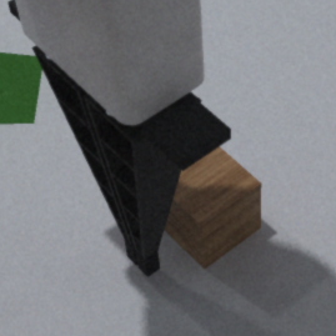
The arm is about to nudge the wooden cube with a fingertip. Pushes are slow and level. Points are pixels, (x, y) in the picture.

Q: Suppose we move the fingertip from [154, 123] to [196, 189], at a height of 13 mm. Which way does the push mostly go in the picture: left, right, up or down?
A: down

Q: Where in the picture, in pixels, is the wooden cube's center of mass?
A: [207, 203]

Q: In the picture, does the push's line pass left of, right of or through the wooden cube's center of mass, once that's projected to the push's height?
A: Through it

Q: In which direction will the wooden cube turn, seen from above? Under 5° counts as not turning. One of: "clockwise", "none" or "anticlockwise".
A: none
